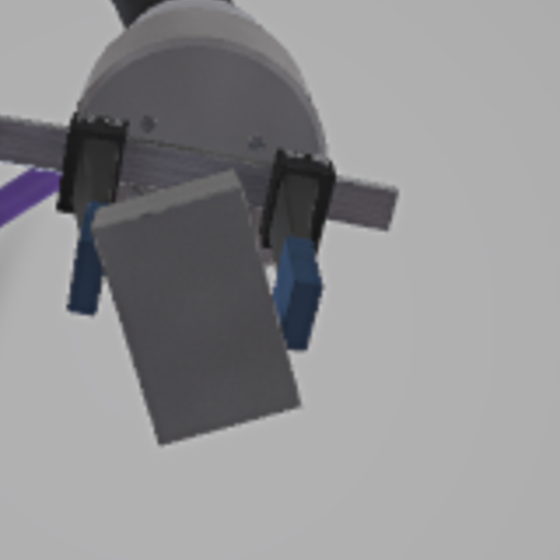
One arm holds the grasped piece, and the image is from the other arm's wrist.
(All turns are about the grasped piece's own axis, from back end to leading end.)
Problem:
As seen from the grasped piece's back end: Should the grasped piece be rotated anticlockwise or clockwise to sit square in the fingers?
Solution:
Anticlockwise
